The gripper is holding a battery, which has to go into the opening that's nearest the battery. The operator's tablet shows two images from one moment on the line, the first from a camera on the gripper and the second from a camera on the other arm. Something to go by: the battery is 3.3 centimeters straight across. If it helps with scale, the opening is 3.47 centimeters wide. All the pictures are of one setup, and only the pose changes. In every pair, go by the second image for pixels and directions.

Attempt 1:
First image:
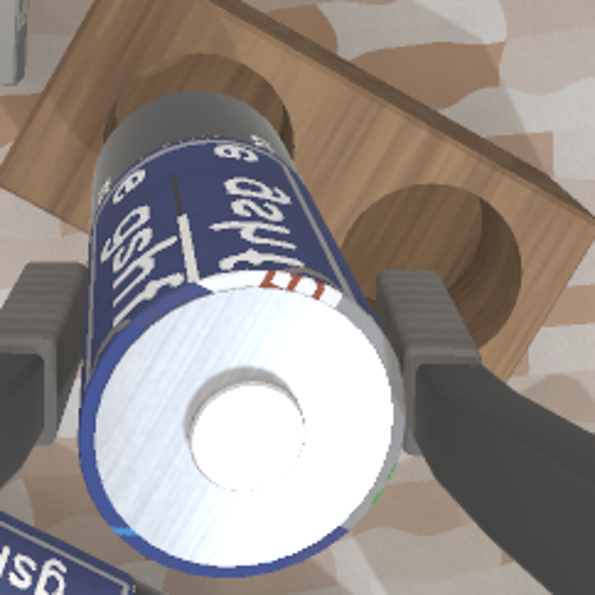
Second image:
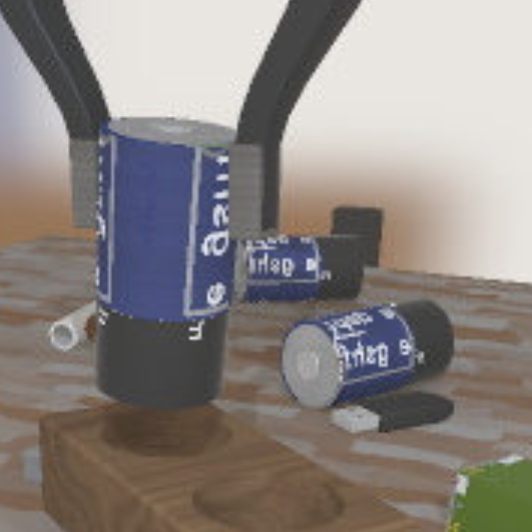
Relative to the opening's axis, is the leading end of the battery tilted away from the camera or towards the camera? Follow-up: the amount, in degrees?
away, 5°

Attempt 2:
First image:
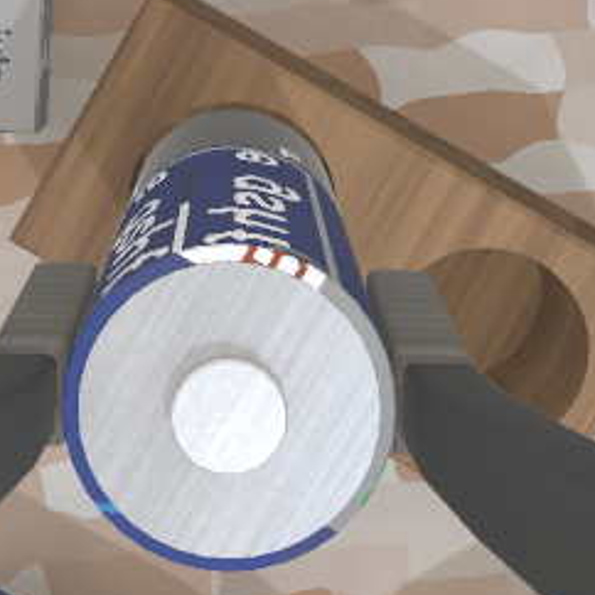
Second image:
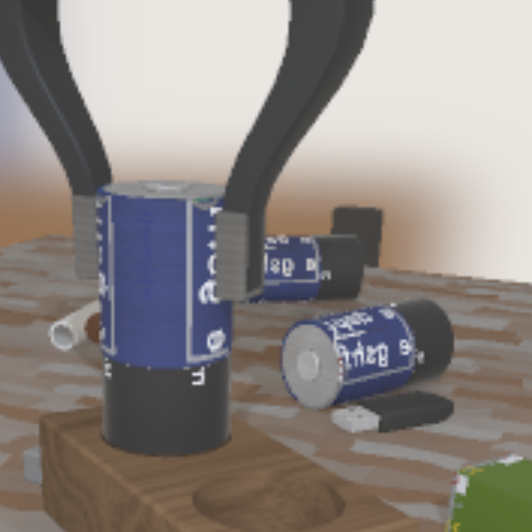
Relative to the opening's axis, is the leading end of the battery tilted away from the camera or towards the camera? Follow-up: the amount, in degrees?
0°

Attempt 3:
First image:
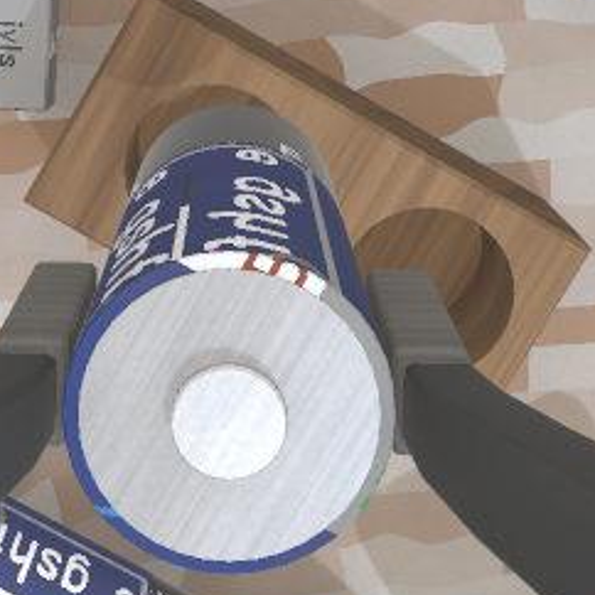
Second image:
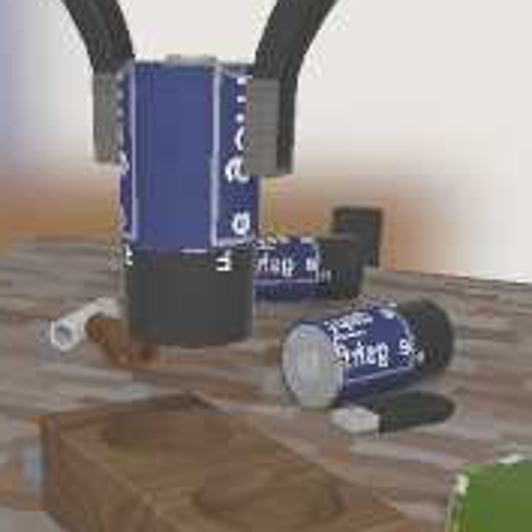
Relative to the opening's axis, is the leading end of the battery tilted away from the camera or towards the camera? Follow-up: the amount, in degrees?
0°

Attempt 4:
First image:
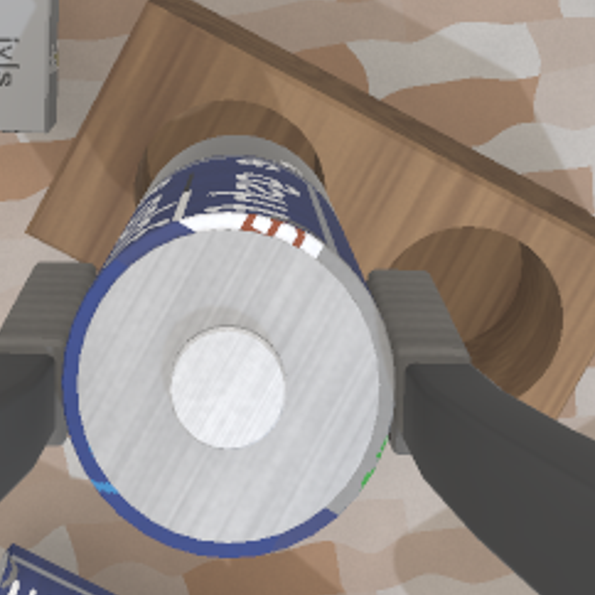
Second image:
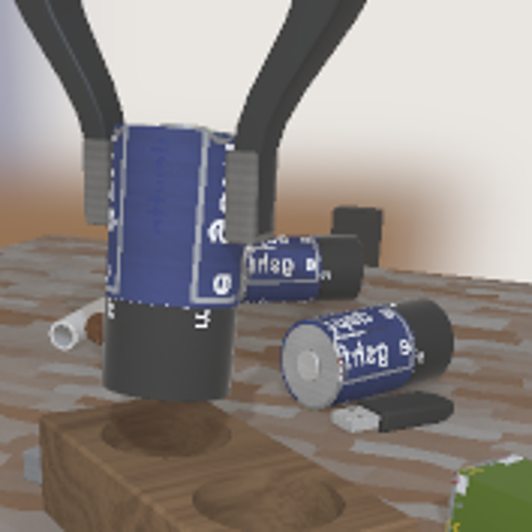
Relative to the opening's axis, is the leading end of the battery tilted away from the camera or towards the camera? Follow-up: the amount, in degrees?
towards, 7°

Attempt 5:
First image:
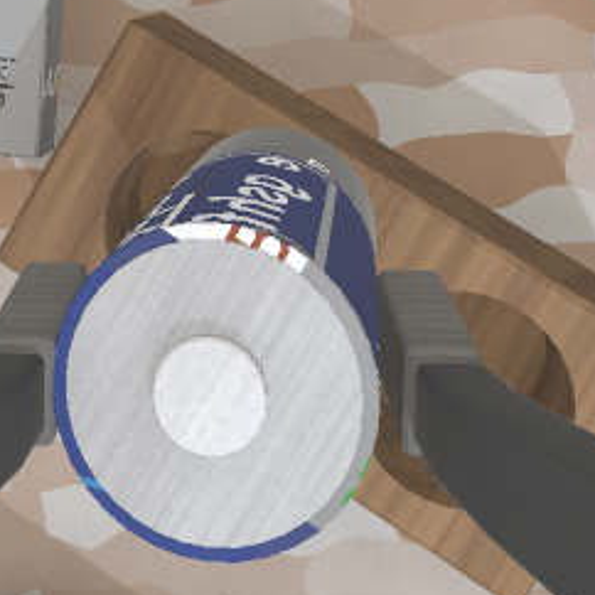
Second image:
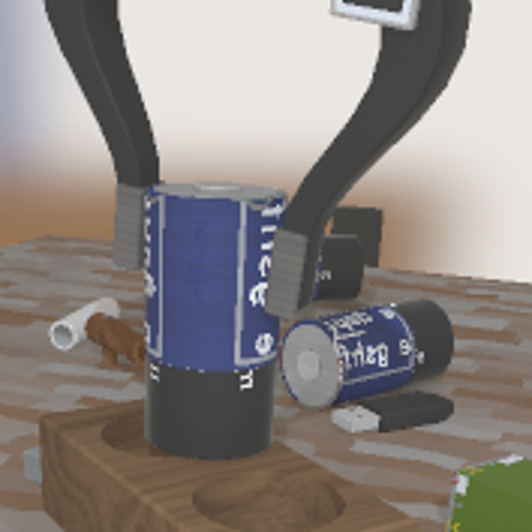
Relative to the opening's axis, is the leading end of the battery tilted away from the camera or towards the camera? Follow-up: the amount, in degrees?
towards, 1°
